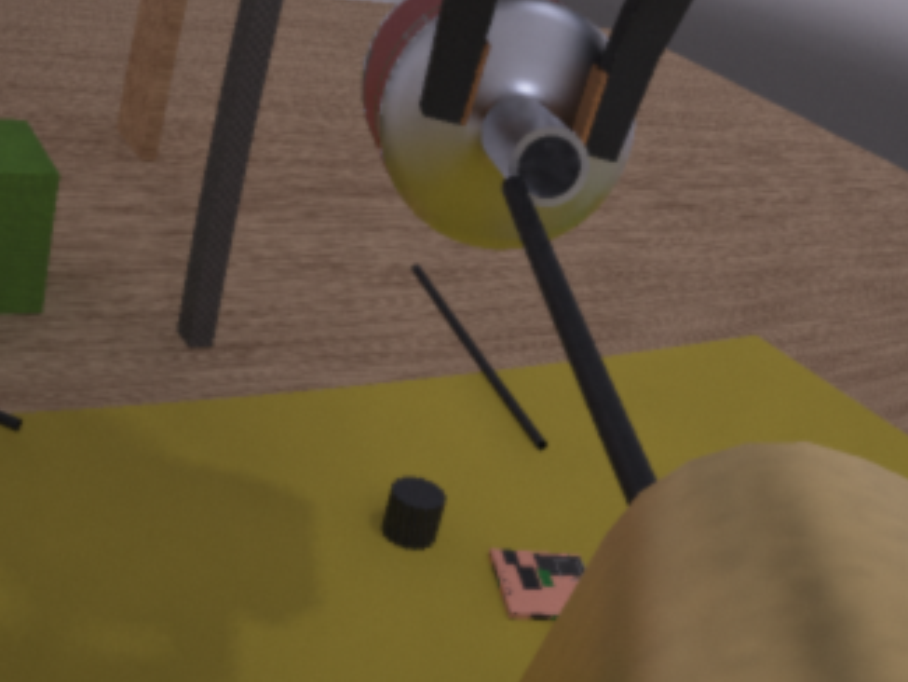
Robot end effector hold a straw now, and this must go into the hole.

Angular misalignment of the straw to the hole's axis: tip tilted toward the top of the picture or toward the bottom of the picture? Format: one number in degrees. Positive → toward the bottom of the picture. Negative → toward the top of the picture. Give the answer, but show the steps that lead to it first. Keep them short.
Tip at [513, 187]
50 mm back along its center line: [563, 308]
If it were straight, that would be at [576, 267]
The difference has a component of 40.7 px toward the bottom of the picture
At about 5.42 px/mm, that's 40.7 / 5.42 = 7.5 mm
Its tail end leans asin(7.5 / 50) = 9° that way, so its tip points toward the top of the picture
=> -9
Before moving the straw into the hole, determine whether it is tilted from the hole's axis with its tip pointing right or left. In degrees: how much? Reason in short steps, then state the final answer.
Tip at [513, 187]
50 mm back along its center line: [563, 308]
If it were straight, that would be at [576, 267]
The difference has a component of 13.0 px left
At about 5.69 px/mm, that's 13.0 / 5.69 = 2.3 mm
Its tail end leans asin(2.3 / 50) = 3° that way, so its tip points right
=> Right, 3°
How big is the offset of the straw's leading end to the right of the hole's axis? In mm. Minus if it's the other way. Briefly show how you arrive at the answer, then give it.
Tip at [513, 187], hole at [549, 167]
Gap along the axis ≈ 2.5 mm
Pushed straight in, it lands at [510, 183]
Its miss has a component of 39.3 px left
Scale that way ≈ 4.64 px/mm
Offset = 39.3 / 4.64 = 8.5 mm
=> -8.5
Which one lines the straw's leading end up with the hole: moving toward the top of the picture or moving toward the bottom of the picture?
Up
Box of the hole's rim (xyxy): [517, 135, 580, 198]
